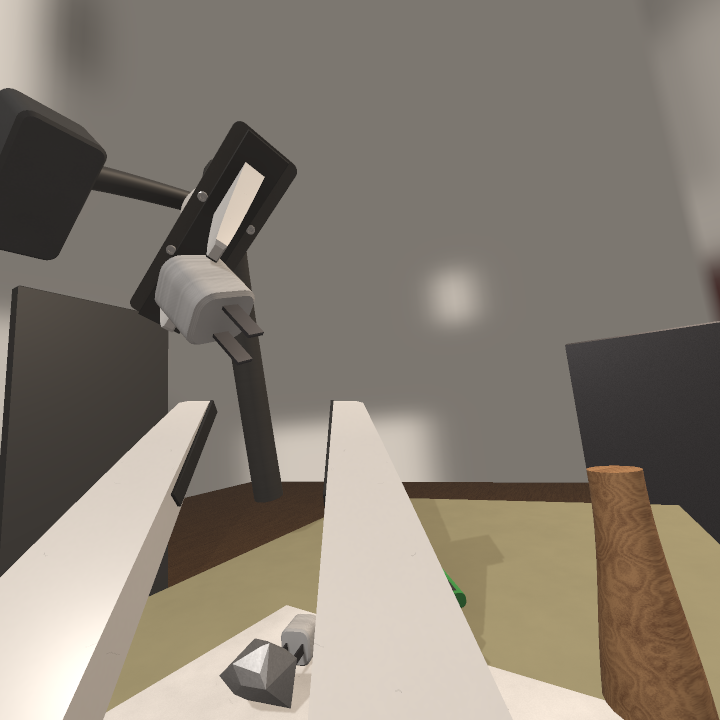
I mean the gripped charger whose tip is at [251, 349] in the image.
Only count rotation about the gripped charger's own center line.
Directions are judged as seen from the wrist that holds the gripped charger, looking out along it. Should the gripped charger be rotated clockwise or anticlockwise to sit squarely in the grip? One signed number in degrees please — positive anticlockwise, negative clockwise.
18
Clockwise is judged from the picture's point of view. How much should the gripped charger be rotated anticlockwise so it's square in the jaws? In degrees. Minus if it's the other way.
-18
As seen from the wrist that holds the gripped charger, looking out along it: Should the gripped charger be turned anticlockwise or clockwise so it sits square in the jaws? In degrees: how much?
anticlockwise, 18°
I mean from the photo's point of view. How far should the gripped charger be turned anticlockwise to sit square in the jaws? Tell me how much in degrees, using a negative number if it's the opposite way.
-18
